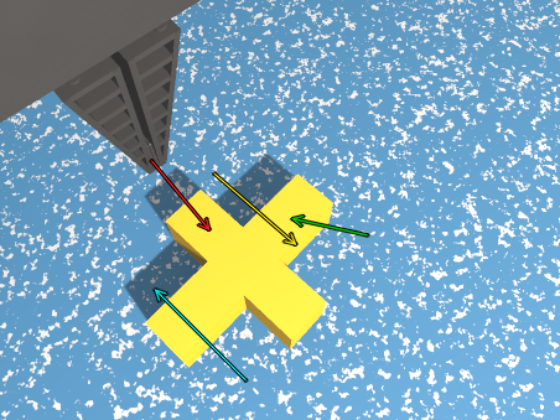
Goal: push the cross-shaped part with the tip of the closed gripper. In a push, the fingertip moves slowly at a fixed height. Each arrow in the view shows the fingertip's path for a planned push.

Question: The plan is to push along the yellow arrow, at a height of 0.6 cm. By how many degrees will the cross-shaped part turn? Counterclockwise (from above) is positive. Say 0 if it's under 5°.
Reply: -29
